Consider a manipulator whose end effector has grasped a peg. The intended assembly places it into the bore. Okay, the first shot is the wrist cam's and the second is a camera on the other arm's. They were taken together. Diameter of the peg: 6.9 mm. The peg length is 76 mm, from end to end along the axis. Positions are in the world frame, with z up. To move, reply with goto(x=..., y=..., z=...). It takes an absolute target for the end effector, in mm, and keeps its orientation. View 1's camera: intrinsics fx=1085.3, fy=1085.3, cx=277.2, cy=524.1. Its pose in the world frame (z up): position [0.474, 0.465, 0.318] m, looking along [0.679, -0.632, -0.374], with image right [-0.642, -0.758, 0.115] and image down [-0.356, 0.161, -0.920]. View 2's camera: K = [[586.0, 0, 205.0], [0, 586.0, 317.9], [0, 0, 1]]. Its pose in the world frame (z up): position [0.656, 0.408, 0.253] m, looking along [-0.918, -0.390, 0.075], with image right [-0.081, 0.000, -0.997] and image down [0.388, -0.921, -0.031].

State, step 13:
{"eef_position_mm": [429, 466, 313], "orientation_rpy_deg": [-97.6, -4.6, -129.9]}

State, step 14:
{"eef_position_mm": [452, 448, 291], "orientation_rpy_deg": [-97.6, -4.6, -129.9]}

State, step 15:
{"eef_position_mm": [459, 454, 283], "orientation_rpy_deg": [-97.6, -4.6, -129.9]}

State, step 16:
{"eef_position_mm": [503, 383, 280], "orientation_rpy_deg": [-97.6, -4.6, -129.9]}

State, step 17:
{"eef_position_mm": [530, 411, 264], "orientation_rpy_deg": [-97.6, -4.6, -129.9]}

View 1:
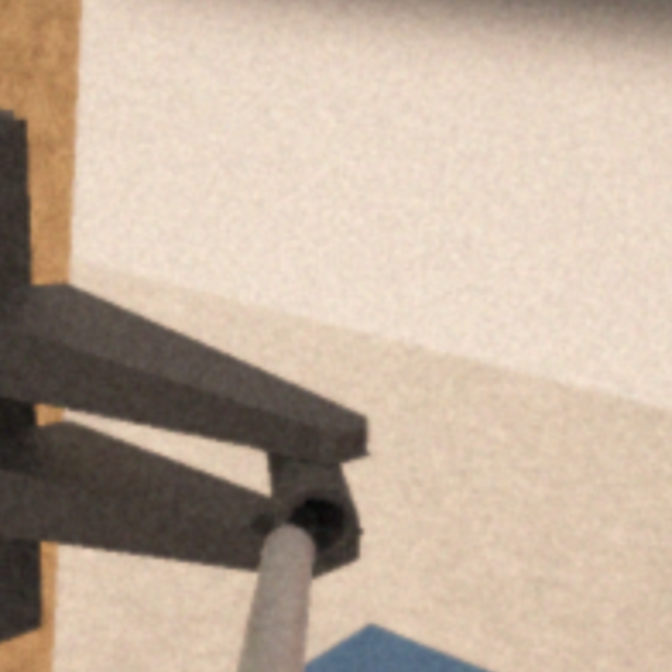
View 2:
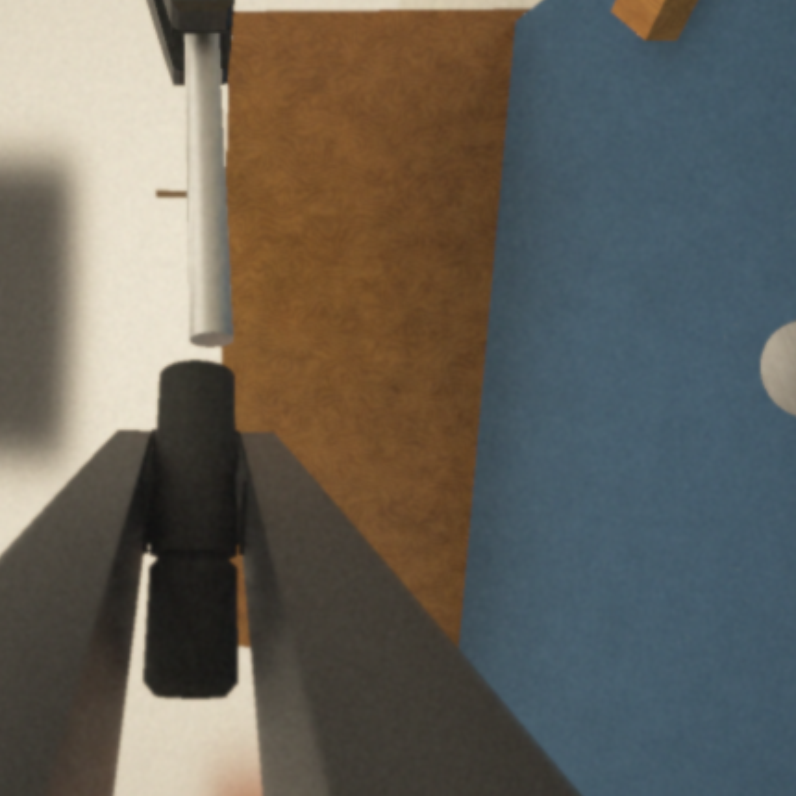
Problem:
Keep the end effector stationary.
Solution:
goto(x=530, y=411, z=264)
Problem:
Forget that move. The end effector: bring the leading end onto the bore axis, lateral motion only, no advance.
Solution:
goto(x=528, y=408, z=266)
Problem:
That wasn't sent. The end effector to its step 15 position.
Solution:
goto(x=459, y=454, z=283)
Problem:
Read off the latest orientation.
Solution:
[-97.6, -4.6, -129.9]
